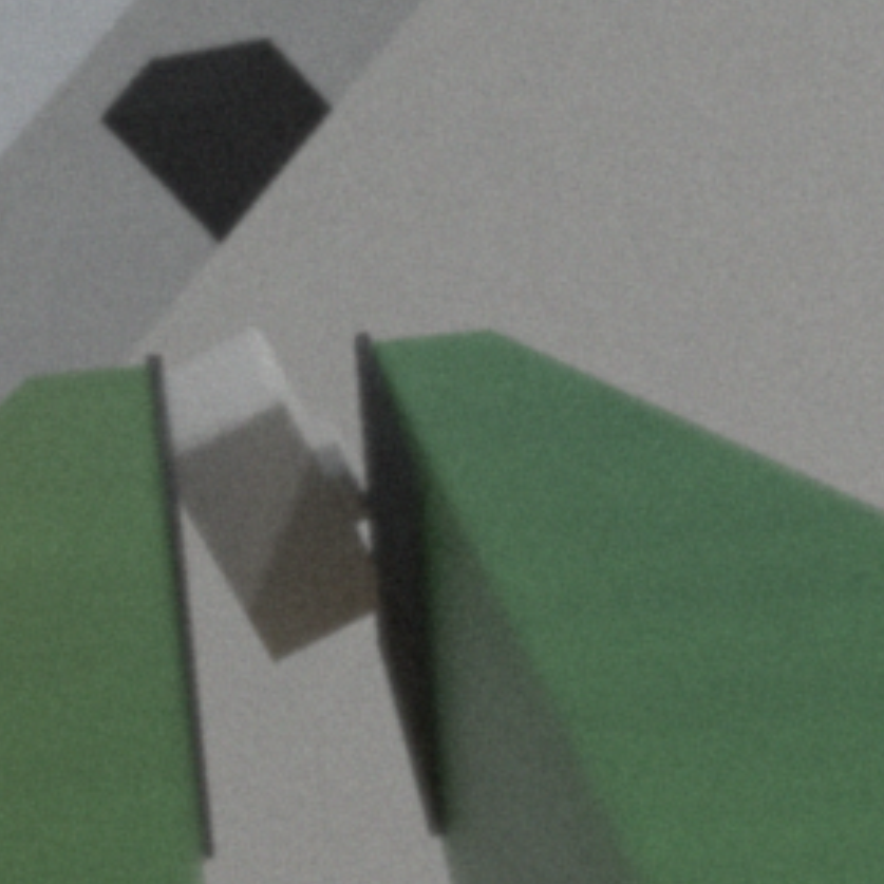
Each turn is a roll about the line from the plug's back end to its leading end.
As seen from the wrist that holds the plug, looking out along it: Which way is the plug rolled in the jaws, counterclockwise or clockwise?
Counterclockwise
